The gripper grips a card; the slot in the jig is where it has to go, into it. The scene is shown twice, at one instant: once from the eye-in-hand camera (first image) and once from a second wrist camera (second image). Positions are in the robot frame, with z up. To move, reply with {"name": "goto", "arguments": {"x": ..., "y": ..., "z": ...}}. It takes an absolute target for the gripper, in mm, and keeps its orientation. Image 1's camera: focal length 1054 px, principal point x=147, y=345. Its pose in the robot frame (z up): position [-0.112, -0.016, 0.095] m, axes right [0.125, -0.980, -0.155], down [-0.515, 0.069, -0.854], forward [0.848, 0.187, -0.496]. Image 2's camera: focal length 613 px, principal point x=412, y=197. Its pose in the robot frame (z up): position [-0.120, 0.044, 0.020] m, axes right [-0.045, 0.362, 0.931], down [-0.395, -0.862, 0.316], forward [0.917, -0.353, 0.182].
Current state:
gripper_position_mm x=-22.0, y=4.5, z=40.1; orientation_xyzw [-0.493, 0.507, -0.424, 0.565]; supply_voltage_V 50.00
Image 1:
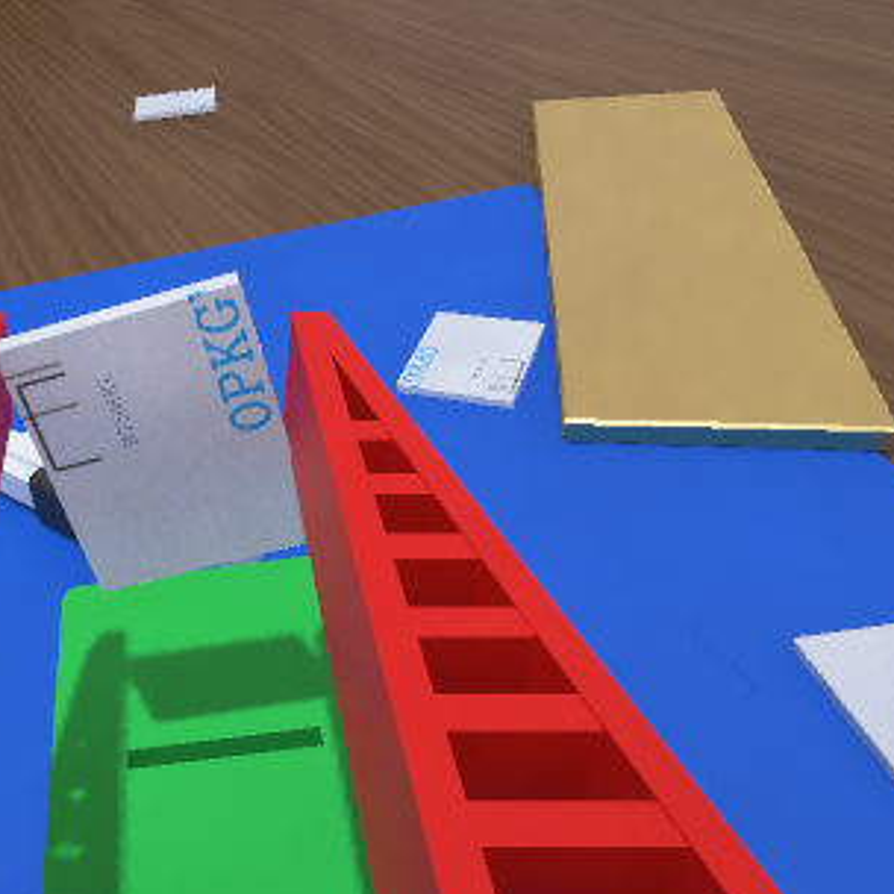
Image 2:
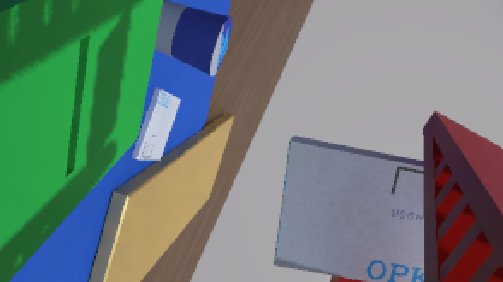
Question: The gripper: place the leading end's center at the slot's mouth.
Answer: {"name": "goto", "arguments": {"x": -18.5, "y": 7.3, "z": 5.6}}
